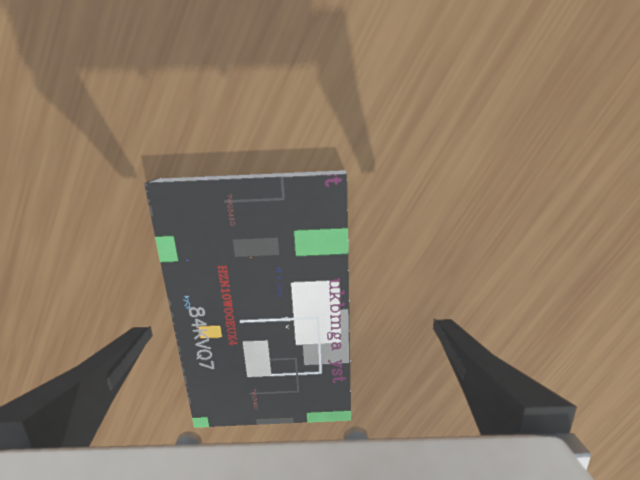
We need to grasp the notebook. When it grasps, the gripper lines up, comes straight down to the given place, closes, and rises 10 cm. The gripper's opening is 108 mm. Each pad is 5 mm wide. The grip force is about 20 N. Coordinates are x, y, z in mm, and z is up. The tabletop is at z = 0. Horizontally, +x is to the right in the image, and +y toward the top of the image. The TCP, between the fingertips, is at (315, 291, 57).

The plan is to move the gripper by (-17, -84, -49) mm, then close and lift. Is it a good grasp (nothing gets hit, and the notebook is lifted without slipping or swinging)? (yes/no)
yes

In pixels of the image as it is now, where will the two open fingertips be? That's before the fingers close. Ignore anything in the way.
(181, 405) and (362, 400)

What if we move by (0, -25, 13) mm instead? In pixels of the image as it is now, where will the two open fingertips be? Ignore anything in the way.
(146, 410) and (437, 402)

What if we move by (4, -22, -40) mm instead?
(201, 323) and (410, 318)

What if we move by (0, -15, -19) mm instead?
(176, 336) and (415, 330)
